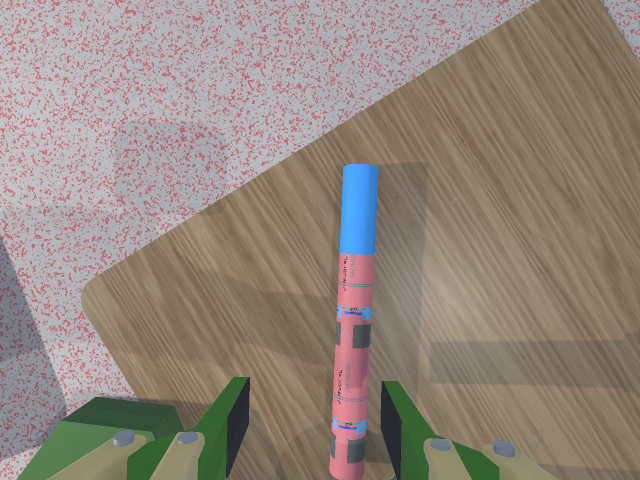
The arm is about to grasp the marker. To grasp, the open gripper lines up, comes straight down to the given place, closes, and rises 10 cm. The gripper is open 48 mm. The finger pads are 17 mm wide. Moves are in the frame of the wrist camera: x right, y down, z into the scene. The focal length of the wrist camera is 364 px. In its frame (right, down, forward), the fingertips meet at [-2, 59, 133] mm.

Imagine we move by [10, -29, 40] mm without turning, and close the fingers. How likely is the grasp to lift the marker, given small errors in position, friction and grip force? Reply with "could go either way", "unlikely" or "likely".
likely

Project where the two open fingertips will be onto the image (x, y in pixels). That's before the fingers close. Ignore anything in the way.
[286, 303] and [387, 305]

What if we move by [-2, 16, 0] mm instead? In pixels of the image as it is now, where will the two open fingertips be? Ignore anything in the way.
[245, 444] and [376, 447]

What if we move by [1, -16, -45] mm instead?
[216, 415] and [416, 421]

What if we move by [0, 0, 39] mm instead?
[265, 364] and [367, 367]

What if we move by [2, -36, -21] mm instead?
[242, 315] and [398, 319]

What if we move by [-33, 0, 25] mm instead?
[184, 375] and [295, 378]

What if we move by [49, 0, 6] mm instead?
[380, 393] and [505, 397]
